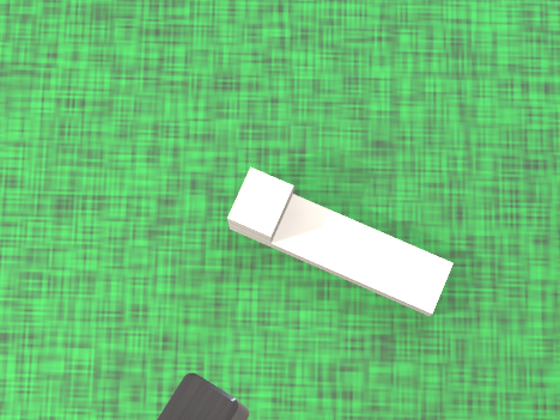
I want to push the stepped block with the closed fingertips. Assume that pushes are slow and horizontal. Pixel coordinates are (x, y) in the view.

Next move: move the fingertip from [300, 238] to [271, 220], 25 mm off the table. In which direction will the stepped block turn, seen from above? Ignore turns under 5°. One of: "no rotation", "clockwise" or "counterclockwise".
no rotation
